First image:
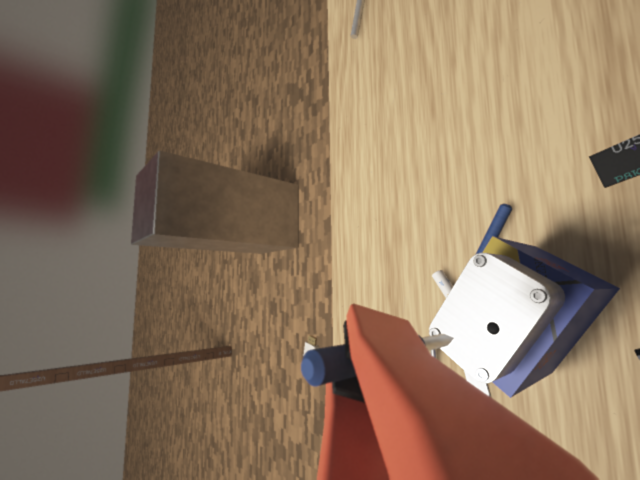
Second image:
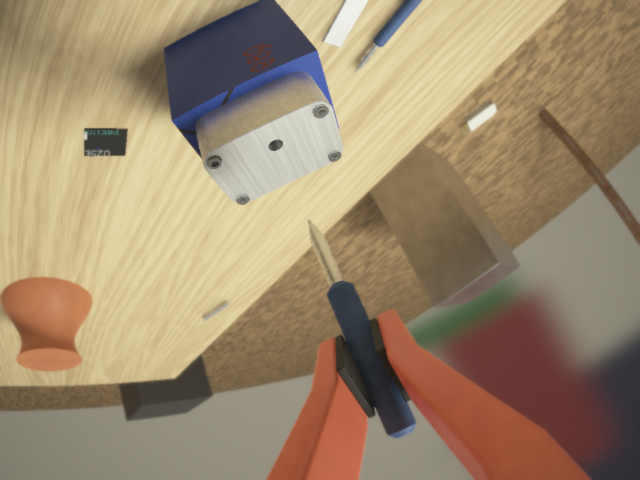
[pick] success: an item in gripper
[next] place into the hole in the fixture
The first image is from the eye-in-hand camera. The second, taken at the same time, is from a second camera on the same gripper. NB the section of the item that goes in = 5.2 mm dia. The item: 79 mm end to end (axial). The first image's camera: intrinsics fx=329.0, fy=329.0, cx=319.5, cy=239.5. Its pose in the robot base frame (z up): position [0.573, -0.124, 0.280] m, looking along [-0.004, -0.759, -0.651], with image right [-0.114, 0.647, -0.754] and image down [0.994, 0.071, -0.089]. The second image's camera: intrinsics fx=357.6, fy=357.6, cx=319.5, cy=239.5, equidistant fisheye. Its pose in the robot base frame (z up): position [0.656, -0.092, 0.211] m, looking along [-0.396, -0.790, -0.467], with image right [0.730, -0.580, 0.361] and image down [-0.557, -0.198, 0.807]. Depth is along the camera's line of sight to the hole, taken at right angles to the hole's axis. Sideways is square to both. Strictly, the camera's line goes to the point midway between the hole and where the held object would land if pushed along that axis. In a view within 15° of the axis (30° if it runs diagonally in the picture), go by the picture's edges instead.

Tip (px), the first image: [453, 337]
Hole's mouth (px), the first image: [493, 328]
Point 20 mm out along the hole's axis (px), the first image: [475, 332]
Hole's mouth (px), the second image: [275, 145]
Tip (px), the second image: [308, 220]
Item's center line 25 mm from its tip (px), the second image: [335, 279]
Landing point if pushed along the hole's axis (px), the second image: [275, 144]
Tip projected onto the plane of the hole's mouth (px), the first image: [494, 329]
